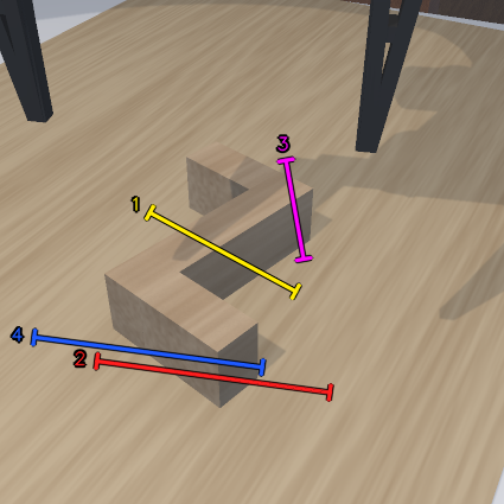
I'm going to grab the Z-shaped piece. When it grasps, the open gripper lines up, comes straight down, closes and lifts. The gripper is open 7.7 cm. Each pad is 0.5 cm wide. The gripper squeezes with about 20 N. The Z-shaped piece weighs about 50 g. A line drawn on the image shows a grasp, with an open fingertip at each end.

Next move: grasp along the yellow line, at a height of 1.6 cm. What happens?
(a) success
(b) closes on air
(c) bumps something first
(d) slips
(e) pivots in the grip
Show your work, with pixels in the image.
Open fingertips: (149, 212) and (295, 291)
Way in: clear.
The fingers overlap it by 1.1 cm from their tips.
Width at the pads: 1.8 cm
Once gripped, the pads press on it head-on.
Weight: about 50 g
Center of mass: (217, 255), 0.0 cm horizontally from the middle of where it's gripped
The pads can hold that.
Answer: a
